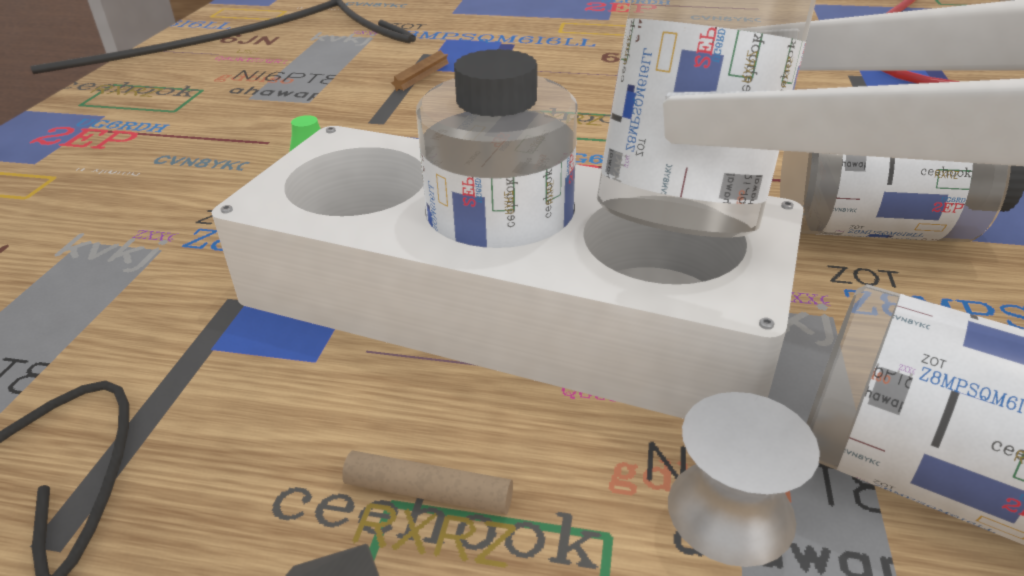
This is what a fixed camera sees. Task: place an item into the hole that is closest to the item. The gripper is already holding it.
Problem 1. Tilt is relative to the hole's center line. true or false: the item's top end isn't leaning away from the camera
false
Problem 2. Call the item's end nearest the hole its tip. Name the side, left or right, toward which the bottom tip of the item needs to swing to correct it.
right
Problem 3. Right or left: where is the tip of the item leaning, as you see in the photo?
left
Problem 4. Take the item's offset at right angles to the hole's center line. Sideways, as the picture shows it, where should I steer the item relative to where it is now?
Further left
